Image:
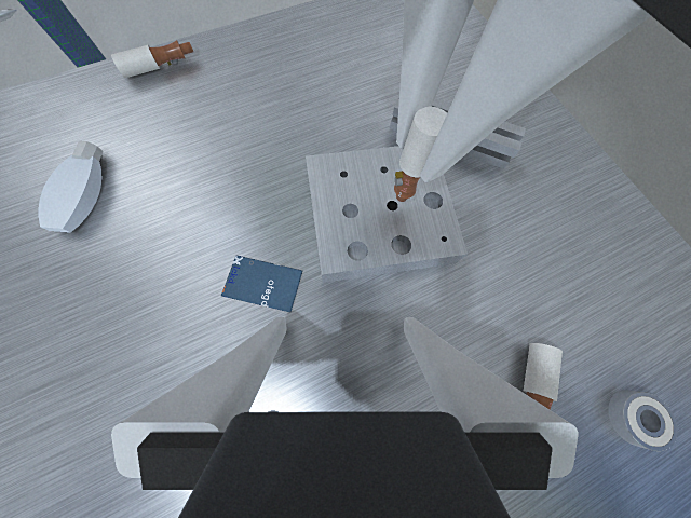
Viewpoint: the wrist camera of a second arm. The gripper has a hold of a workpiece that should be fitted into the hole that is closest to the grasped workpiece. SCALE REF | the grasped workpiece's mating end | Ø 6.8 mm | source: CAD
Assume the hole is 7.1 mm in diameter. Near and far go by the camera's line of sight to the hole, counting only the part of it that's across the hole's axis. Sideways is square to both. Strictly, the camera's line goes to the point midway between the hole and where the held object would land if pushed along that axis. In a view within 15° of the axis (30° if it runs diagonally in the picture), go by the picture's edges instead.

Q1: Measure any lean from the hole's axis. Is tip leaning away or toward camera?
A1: toward

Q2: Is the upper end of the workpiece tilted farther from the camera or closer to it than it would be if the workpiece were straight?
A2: farther

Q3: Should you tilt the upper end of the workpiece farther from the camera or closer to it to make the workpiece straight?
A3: closer

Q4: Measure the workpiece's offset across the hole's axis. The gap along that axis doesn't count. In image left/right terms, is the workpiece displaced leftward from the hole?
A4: No

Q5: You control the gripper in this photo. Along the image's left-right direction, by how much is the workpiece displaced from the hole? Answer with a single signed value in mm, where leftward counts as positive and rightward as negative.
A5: -3.3 mm
